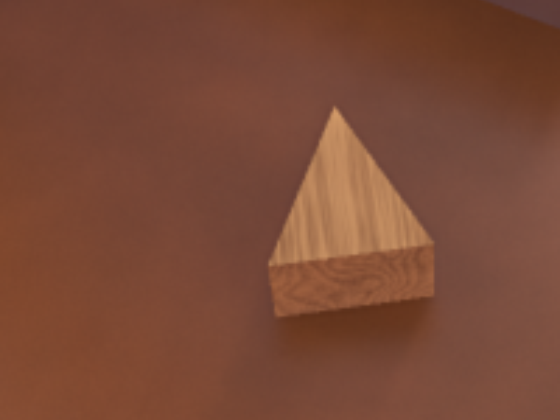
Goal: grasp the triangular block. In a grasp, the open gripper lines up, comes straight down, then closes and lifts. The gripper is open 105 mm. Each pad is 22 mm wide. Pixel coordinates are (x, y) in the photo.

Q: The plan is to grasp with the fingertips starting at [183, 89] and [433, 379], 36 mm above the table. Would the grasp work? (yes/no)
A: no
